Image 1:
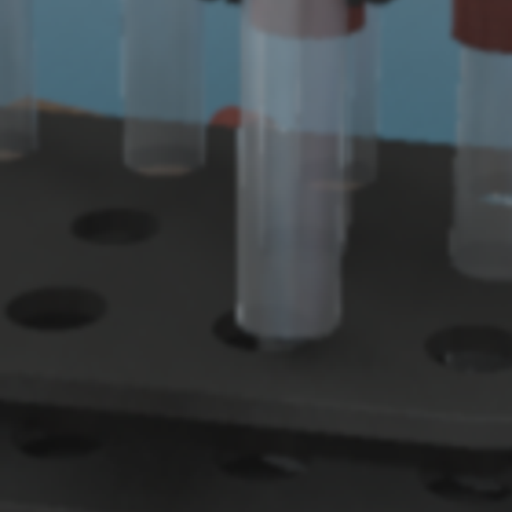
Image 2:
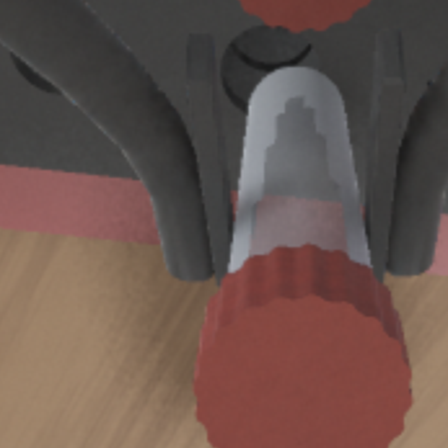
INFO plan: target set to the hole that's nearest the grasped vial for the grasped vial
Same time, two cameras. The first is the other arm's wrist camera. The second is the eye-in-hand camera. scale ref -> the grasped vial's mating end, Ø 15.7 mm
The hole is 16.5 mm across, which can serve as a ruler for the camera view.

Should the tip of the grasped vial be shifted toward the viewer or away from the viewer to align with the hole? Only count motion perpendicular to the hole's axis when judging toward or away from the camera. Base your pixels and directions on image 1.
away

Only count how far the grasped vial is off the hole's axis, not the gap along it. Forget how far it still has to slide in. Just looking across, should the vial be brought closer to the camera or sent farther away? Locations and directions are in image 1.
farther away

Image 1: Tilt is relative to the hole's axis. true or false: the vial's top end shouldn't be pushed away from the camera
true

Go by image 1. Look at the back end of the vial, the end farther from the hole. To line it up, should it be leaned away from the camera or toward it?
Toward it
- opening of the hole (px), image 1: (264, 327)
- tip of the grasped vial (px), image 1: (288, 326)
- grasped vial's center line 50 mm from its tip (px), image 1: (294, 10)
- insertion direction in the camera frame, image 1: [-0.03, 0.93, 0.35]
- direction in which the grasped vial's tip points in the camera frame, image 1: [-0.03, 0.97, 0.24]
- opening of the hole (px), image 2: (270, 73)
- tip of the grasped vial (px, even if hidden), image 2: (296, 111)
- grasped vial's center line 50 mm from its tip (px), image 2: (299, 218)
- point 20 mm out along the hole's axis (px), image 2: (269, 119)
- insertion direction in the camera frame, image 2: [-0.03, -0.51, 0.86]
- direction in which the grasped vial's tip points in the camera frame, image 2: [-0.03, -0.40, 0.92]
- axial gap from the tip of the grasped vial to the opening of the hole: 3.2 mm
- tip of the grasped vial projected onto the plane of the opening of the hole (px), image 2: (296, 104)
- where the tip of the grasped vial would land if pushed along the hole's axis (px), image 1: (288, 344)
